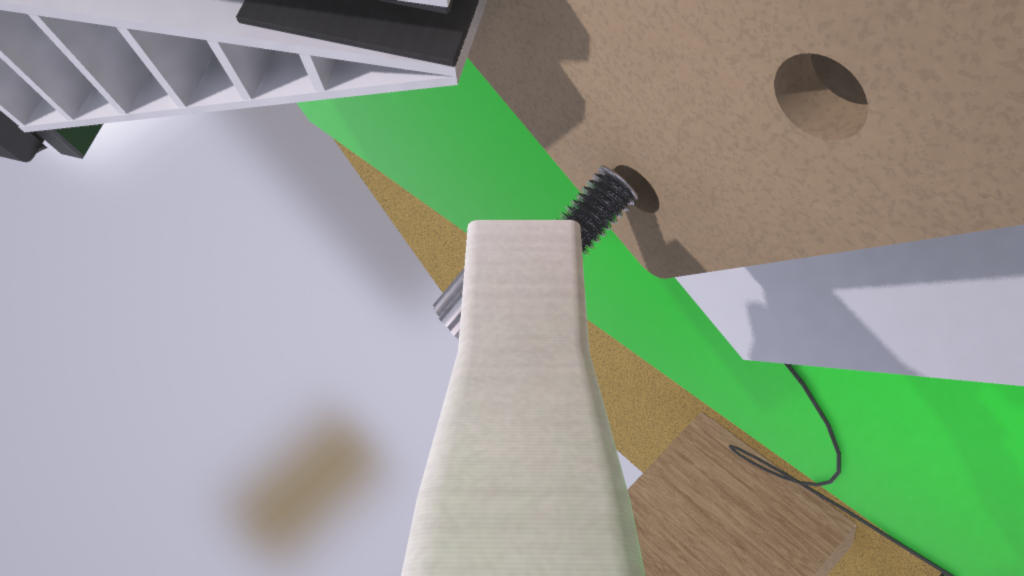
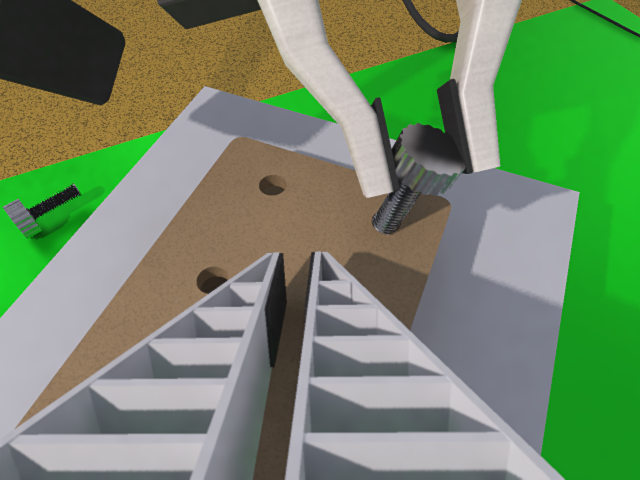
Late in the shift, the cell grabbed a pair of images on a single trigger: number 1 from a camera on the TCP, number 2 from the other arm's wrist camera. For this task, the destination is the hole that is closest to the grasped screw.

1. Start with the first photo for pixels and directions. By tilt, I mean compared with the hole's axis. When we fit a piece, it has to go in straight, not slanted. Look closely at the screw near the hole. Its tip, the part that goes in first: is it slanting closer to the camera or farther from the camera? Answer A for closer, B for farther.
A
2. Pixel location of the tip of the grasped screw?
(620,181)
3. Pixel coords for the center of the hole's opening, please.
(636,189)
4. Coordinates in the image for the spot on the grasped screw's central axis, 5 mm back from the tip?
(598,206)
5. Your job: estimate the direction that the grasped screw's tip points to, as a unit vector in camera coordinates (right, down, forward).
[0.65, -0.76, -0.07]
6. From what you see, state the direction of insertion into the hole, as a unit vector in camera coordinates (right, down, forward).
[0.72, -0.66, 0.21]
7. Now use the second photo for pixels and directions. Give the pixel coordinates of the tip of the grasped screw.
(383,225)
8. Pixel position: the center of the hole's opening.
(386,221)
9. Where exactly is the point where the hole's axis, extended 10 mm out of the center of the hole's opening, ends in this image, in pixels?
(390,201)
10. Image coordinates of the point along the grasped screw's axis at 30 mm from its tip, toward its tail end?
(428,157)
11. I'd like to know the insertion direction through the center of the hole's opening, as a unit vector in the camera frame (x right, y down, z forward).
[0.00, 0.58, 0.82]
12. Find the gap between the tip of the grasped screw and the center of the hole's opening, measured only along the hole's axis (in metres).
0.001 m
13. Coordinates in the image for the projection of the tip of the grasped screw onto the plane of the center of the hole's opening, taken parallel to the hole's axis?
(383,227)
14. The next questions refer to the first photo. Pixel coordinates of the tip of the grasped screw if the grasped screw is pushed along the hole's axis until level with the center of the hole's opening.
(625,176)
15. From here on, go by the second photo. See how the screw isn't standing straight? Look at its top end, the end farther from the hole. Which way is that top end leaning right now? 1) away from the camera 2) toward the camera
1
